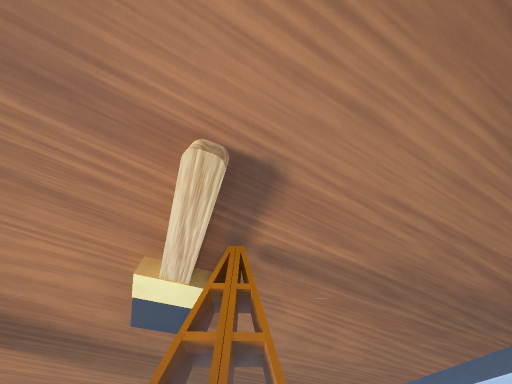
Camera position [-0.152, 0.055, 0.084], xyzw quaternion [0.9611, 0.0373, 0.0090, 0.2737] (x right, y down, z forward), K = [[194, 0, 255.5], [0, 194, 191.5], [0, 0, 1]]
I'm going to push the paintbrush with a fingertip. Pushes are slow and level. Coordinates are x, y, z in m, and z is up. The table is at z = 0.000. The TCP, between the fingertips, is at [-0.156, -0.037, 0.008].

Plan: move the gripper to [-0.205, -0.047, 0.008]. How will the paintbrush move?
It slides, and turns counterclockwise by about 25° (seen from above).

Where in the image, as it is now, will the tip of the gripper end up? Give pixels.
[155, 262]

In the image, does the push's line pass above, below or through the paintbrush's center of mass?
Above it

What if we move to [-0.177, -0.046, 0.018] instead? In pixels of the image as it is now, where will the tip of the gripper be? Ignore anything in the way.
[197, 279]
